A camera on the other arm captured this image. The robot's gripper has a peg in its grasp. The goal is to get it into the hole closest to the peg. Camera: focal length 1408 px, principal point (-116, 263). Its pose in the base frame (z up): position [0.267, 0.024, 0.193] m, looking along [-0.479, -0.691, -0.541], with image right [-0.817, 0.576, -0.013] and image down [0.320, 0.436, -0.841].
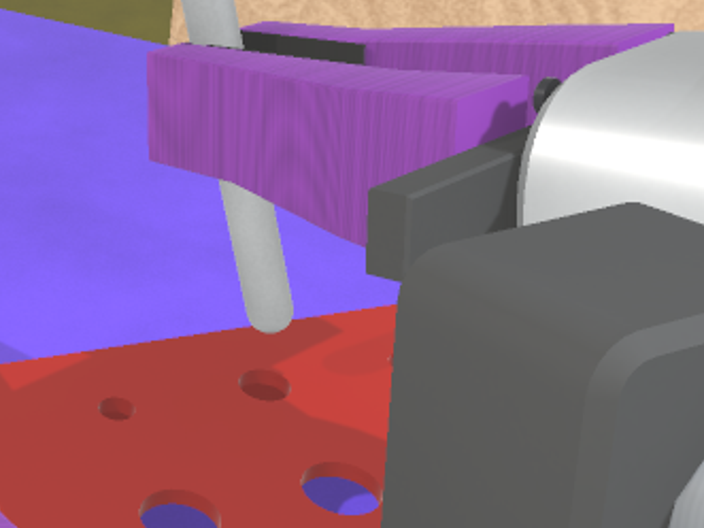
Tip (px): (273, 329)
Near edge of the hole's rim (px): (262, 400)
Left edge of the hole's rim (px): (238, 380)
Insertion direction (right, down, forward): [0.01, 0.84, 0.54]
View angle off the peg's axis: 58°
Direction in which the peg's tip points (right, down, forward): [0.29, 0.85, 0.43]
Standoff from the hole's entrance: 13 mm
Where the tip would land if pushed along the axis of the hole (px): (264, 381)
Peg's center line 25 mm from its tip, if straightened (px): (292, 216)
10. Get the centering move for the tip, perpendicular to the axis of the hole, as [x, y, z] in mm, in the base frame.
[0.8, 0.7, 0.0]
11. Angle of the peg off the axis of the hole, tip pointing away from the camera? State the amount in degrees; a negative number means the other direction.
0
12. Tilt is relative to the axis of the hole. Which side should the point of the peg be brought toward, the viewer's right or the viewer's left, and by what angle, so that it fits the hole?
The viewer's left, 17°
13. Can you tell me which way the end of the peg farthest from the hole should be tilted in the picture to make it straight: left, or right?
Right
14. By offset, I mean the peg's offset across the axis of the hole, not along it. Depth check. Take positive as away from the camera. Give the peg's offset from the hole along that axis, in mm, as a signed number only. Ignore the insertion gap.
+1
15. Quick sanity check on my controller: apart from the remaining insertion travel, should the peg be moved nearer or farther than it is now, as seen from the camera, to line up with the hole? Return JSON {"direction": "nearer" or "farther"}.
{"direction": "nearer"}
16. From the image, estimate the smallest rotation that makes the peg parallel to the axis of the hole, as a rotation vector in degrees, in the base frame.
[-14, -10, 0]
